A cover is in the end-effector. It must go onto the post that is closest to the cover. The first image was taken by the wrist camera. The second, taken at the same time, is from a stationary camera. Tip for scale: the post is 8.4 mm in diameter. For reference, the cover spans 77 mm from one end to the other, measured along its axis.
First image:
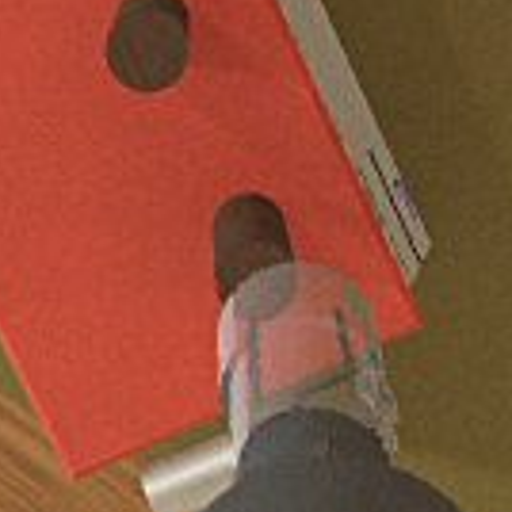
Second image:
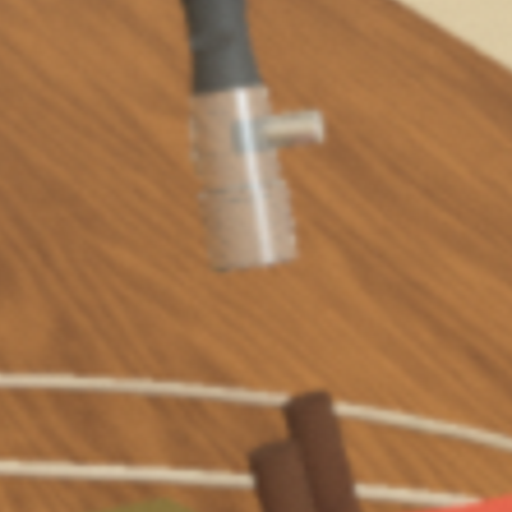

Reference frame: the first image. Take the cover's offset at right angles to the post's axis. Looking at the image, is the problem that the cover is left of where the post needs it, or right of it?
It's right of it.
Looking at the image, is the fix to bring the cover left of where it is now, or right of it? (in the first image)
The fix is to bring it left.
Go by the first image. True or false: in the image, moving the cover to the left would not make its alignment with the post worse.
True
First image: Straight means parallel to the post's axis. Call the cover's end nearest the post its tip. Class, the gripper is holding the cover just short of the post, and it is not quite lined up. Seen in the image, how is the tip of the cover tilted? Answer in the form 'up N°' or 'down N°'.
up 10°
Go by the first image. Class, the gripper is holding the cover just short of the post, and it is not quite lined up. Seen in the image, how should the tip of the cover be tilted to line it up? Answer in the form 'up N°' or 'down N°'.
down 10°
